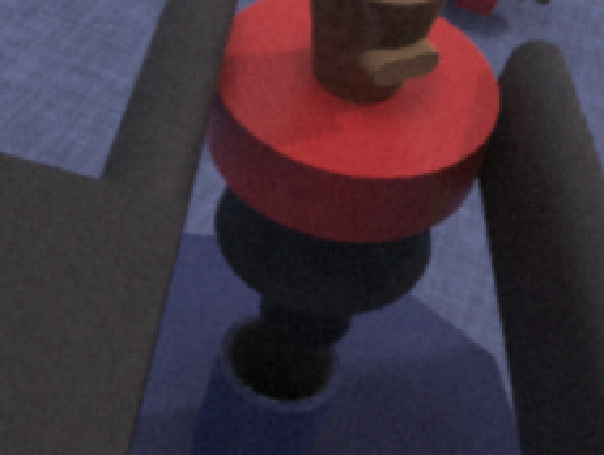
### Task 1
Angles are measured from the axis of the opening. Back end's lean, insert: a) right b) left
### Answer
b

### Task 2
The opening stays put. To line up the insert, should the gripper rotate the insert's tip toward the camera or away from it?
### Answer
Rotate the tip 7° toward the camera.

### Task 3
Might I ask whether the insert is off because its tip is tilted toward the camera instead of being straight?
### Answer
No

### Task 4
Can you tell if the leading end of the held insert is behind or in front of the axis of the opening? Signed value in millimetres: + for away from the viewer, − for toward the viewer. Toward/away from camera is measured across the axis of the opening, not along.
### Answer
2

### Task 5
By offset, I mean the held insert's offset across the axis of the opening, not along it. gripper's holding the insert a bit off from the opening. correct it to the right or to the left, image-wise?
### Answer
to the left

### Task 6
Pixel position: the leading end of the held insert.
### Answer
[305, 313]

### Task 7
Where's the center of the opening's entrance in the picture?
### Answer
[281, 358]

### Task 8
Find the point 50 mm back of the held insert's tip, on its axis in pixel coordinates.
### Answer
[357, 74]

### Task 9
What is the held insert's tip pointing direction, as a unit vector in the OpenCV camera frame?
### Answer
[-0.17, 0.76, 0.63]

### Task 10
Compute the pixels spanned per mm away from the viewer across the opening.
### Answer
4.7

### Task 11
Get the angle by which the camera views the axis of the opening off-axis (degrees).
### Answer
42°

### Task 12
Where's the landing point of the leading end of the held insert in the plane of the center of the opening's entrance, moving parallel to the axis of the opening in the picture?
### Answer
[292, 350]

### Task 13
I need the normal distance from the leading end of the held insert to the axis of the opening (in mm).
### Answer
3 mm
